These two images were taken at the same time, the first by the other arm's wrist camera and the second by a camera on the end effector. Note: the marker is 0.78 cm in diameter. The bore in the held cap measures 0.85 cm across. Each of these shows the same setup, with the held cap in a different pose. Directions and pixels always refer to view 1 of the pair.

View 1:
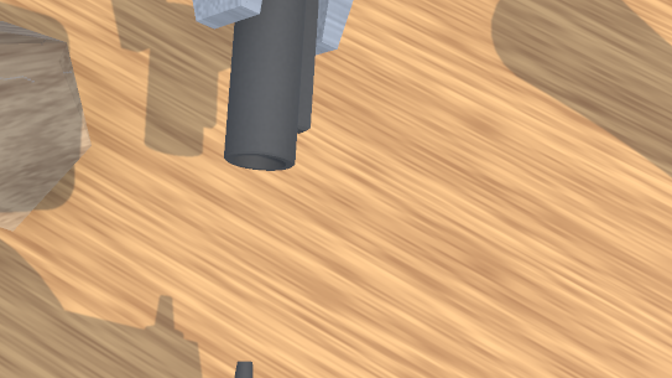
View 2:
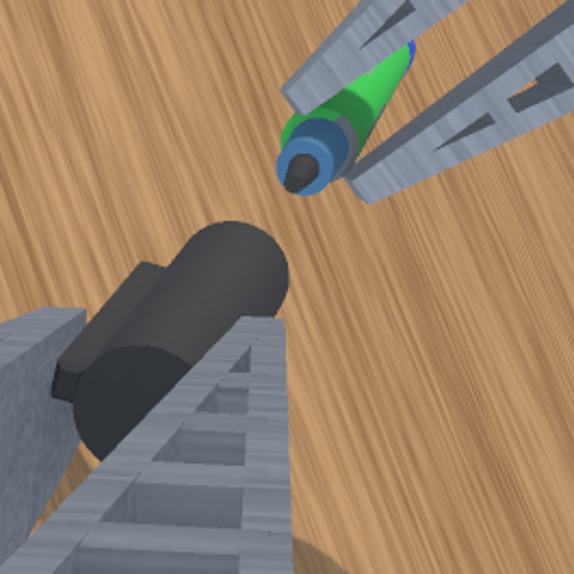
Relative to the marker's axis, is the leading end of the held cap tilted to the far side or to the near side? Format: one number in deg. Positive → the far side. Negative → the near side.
0
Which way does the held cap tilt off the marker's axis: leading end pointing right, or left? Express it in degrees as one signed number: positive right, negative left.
0
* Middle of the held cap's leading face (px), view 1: [259, 162]
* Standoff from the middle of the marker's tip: 31.9 mm

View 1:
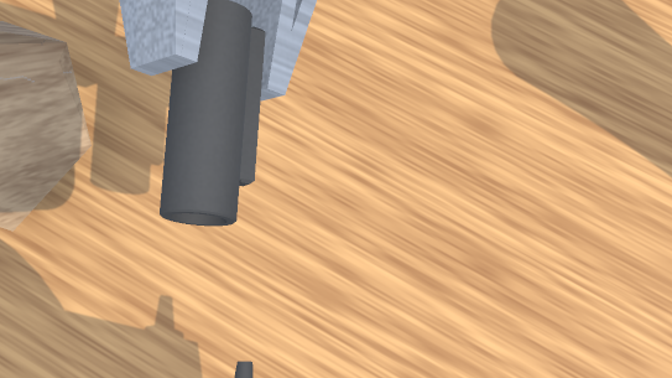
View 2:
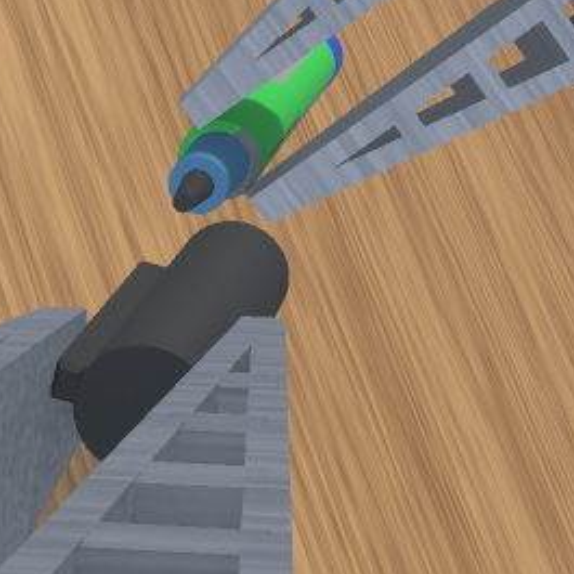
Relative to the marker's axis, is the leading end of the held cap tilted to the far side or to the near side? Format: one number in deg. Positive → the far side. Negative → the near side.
0
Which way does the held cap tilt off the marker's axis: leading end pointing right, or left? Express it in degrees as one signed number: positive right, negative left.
0
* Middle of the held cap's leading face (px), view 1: [198, 219]
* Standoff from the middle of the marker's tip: 20.7 mm
